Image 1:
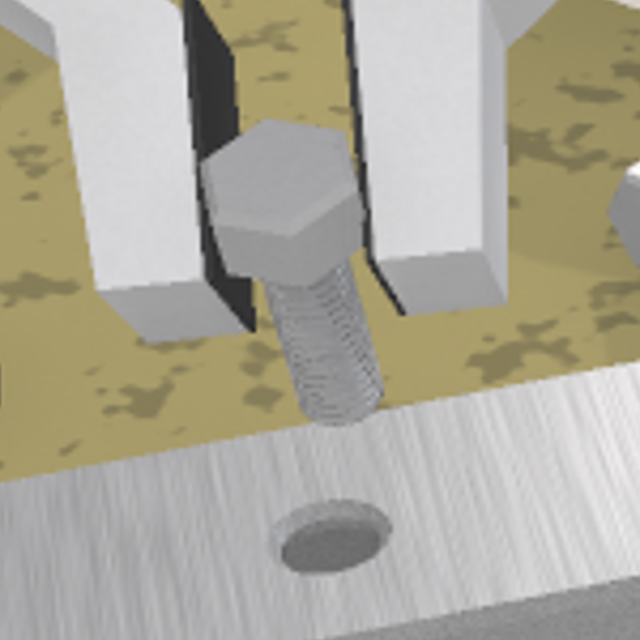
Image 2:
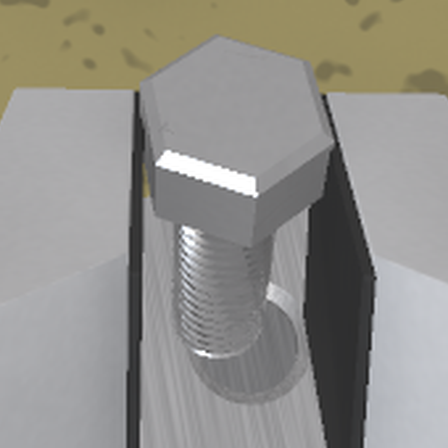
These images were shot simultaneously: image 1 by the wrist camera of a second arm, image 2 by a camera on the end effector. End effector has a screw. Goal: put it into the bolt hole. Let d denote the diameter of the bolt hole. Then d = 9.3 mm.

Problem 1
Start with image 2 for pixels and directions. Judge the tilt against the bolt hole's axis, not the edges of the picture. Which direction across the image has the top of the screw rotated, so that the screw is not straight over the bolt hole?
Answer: Right
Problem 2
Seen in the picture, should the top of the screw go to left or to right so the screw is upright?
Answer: left
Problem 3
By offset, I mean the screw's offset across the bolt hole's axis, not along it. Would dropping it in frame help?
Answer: No
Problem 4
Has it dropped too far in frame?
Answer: Yes
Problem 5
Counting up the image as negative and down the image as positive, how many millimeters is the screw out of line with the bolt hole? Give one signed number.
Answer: +1 mm
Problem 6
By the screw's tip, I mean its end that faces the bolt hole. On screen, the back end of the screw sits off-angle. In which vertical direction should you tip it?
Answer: Down
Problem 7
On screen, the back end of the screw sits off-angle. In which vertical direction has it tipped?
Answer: Up
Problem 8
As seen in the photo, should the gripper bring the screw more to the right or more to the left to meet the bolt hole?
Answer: It should bring it more to the right.
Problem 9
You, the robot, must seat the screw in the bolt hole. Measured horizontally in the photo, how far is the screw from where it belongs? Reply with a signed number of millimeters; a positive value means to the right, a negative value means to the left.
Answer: -3 mm
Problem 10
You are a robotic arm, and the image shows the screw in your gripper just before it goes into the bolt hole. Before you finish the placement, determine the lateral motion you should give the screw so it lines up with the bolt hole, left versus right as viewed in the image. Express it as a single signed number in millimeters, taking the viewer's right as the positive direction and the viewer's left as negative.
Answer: +3 mm
